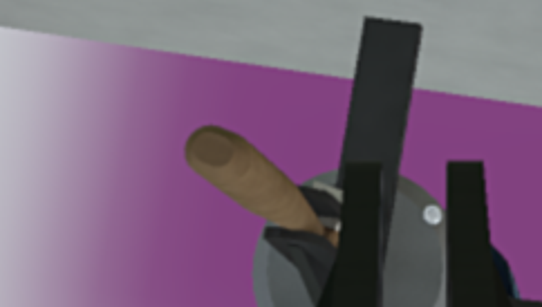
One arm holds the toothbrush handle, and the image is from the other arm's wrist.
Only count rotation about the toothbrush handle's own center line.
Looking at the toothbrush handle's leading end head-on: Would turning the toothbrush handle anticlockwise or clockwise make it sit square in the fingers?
Anticlockwise

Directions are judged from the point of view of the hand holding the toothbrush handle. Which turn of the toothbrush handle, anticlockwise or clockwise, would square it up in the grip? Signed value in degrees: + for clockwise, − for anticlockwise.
13

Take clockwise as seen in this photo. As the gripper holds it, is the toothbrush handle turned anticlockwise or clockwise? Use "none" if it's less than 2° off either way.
Clockwise

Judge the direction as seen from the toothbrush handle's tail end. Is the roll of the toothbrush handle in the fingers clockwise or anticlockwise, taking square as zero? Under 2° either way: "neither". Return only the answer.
Anticlockwise

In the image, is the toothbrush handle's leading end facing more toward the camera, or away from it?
Toward
